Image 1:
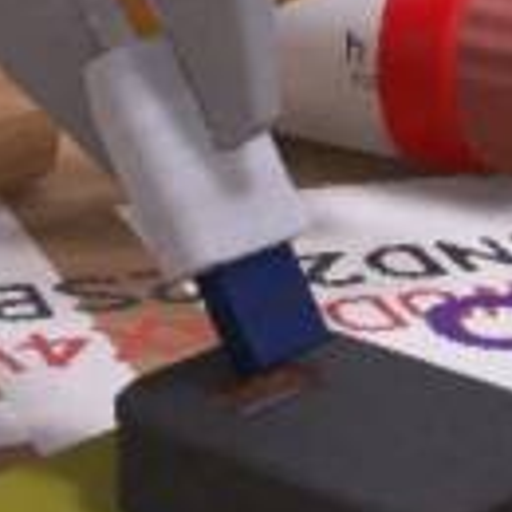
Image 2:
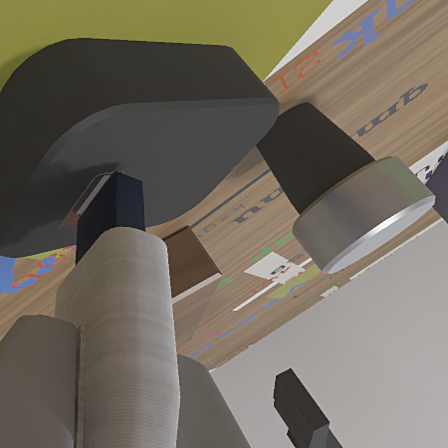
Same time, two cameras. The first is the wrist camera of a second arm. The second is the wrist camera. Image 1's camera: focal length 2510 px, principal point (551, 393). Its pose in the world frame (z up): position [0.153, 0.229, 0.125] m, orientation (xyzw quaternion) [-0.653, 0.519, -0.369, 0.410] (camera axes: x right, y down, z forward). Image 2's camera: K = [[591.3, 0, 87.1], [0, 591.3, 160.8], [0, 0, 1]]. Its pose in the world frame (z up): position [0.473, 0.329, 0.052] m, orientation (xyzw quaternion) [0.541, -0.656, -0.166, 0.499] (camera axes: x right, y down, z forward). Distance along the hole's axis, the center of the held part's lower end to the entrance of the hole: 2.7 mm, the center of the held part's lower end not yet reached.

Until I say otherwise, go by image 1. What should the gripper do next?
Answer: Swing the held part's rear end 25° to the right and 24° nearer to the camera, pivoting on its tip. Move the held part 0.21 cm to the left and 0.27 cm nearer to the camera. Then guide it straight in.
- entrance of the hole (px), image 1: (266, 391)
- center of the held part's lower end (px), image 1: (286, 359)
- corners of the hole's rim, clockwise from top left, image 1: (207, 402), (287, 369), (323, 381), (244, 415)
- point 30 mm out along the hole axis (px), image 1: (269, 127)
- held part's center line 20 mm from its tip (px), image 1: (211, 192)
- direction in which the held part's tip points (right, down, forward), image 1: [0.40, 0.91, 0.04]
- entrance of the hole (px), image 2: (90, 200)
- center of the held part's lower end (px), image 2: (108, 201)
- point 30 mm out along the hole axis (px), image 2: (202, 385)
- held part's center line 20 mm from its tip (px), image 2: (108, 323)
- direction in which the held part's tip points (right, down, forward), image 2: [0.03, -0.69, 0.73]
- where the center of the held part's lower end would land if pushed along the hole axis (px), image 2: (99, 186)
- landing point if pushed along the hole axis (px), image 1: (285, 382)

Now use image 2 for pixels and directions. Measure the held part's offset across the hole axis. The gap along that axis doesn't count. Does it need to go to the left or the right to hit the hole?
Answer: left

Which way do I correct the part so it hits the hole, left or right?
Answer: left
